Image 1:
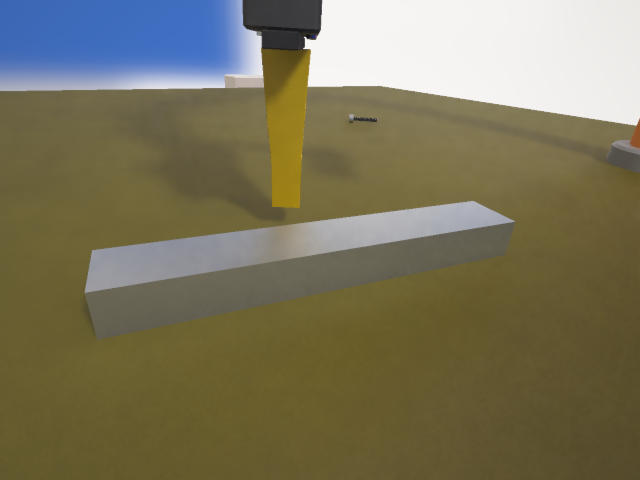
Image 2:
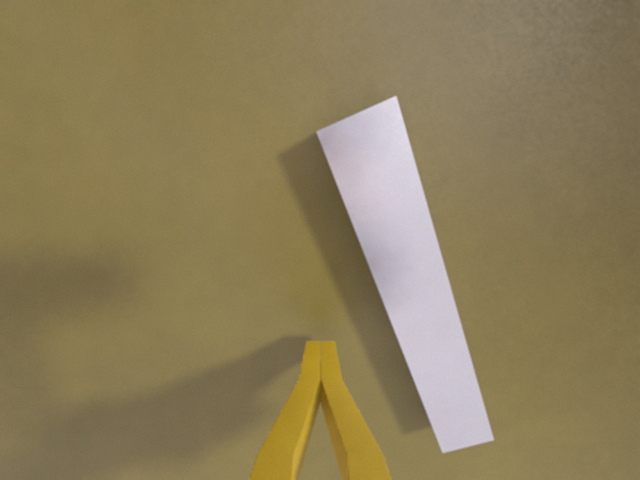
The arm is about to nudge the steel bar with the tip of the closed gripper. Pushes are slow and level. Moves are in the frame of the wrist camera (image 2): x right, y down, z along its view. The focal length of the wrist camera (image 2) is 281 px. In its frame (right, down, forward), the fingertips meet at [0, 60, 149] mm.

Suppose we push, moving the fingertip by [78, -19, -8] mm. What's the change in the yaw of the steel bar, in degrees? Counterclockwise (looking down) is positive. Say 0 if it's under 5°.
27
